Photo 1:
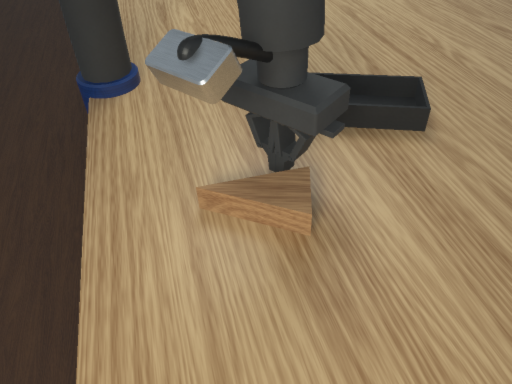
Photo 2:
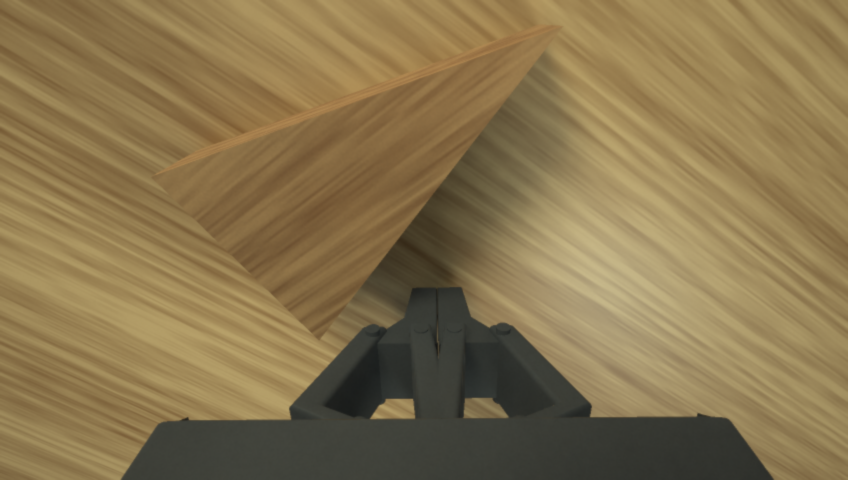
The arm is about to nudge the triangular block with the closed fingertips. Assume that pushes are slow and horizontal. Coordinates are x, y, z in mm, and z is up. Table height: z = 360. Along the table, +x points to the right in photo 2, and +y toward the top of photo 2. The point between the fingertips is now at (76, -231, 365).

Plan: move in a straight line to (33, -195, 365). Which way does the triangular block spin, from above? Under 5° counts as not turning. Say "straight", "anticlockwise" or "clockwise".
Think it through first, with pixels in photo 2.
The push goes from (437, 312) to (312, 225).
In photo 2, it goes mostly left.
The center of mass is at (341, 181). Projected to the push's height, it's at (346, 172).
The push's line passes below the center of mass.
Pushing left, below the center of mass, turns it clockwise.
Answer: clockwise

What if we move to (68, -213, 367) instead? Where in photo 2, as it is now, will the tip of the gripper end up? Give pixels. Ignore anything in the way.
(415, 272)

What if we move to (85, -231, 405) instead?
(468, 391)

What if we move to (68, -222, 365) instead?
(416, 292)

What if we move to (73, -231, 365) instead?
(428, 312)

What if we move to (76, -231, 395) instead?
(438, 366)
